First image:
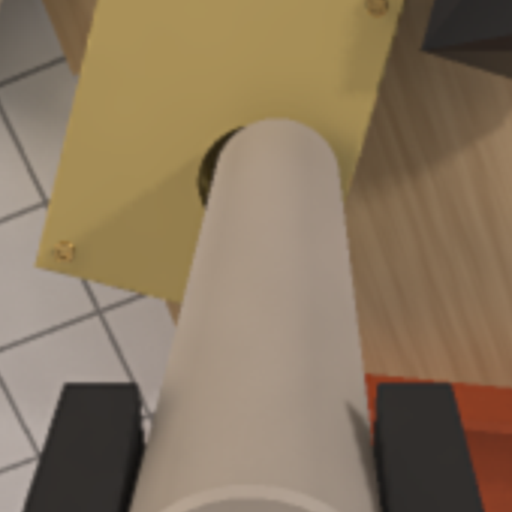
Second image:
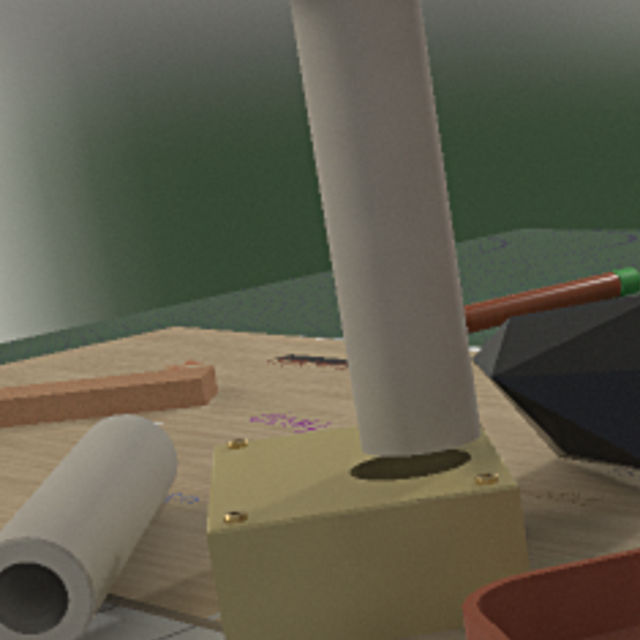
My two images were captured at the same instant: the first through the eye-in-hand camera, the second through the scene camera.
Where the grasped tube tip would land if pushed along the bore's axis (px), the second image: [424, 458]
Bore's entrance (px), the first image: [258, 183]
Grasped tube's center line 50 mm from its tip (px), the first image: [270, 285]
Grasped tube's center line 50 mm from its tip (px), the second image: [385, 198]
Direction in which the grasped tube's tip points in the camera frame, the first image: [0.01, -0.21, 0.98]
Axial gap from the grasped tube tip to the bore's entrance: 3.7 mm
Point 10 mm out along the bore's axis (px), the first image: [257, 200]
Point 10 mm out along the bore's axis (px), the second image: [403, 416]
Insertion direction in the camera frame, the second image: [0.09, 0.96, 0.28]
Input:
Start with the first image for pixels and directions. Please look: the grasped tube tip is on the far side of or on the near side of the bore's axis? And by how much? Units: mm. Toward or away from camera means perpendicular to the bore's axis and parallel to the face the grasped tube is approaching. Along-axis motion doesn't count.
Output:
Near side, 2.7 mm
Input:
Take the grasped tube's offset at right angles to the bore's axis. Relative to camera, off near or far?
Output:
Near
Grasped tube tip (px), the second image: [421, 441]
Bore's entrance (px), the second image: [410, 464]
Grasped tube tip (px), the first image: [277, 178]
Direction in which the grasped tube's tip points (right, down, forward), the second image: [0.10, 0.96, 0.28]
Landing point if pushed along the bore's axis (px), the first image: [277, 172]
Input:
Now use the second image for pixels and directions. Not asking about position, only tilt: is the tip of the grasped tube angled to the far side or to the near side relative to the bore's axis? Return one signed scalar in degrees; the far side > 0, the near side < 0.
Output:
0
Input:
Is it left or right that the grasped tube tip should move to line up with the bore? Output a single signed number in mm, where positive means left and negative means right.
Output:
2.9
